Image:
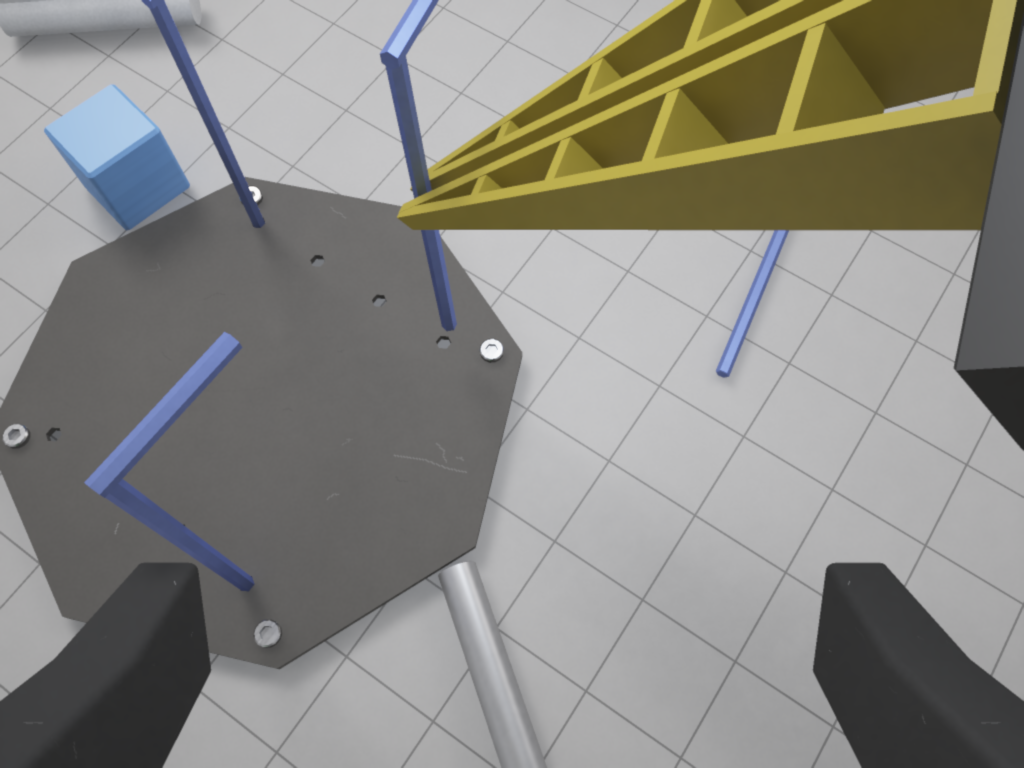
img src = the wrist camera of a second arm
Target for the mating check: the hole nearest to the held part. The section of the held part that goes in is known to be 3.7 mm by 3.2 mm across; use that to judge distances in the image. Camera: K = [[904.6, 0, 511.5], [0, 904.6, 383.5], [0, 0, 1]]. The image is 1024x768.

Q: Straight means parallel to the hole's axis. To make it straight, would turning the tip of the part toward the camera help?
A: No

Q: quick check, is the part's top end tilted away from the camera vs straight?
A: yes

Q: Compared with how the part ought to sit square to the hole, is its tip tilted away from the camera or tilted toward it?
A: Toward it

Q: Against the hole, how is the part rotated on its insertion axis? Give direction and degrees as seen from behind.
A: Anticlockwise 15°

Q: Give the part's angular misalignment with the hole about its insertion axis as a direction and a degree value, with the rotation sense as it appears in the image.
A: anticlockwise 15 deg

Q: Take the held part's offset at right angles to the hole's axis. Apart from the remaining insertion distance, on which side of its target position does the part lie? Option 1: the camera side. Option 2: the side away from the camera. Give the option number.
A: 1

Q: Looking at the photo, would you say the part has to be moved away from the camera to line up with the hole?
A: Yes

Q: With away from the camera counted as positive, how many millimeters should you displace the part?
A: 2 mm

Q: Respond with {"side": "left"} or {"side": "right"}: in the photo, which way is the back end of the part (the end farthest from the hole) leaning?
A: {"side": "left"}

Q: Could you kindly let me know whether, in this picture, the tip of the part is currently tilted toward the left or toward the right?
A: The tip is tilted toward the right.

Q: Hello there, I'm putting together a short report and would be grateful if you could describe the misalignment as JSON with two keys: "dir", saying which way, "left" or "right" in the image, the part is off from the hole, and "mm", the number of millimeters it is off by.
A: {"dir": "right", "mm": 2}

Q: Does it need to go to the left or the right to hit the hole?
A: left
